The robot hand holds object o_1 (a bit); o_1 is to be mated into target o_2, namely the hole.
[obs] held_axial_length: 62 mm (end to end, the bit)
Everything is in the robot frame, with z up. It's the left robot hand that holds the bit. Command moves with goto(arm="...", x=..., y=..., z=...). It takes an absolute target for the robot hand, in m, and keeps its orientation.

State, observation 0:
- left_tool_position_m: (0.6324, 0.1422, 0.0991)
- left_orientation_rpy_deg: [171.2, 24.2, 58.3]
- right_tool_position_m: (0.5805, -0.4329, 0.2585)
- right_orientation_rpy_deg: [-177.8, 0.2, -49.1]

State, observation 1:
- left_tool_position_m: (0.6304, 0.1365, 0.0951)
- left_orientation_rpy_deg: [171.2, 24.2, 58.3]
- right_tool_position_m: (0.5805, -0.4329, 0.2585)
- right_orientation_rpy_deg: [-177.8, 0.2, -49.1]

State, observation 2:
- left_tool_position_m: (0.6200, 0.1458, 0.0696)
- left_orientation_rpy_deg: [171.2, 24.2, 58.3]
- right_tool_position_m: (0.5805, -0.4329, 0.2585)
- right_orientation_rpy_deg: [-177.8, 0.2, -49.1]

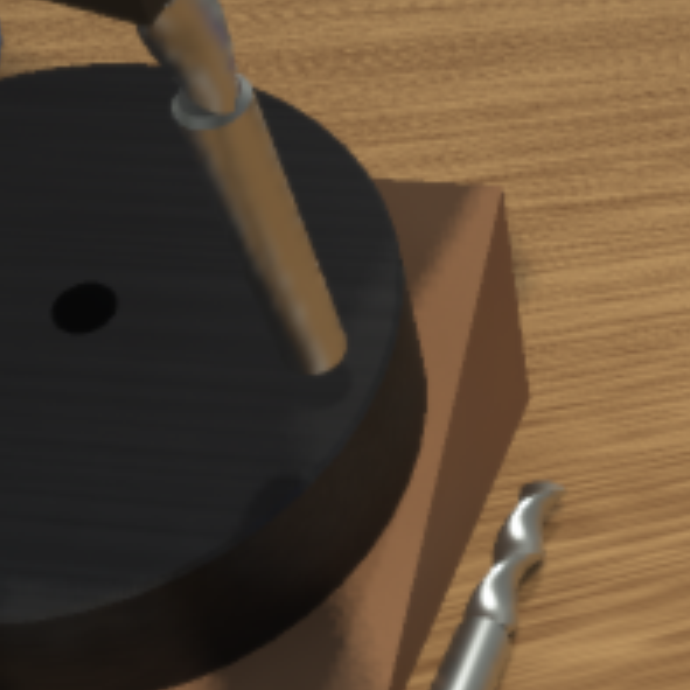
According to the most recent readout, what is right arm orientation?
[-177.8, 0.2, -49.1]

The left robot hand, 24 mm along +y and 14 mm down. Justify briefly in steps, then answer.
Now at (0.6200, 0.1458, 0.0696)
Move by (0.0000, 0.0240, -0.0140)
x: 0.6200 + 0.0000 = 0.6200
y: 0.1458 + 0.0240 = 0.1698
z: 0.0696 - 0.0140 = 0.0556
Answer: goto(arm="left", x=0.6200, y=0.1698, z=0.0556)

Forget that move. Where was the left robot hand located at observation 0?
(0.6324, 0.1422, 0.0991)
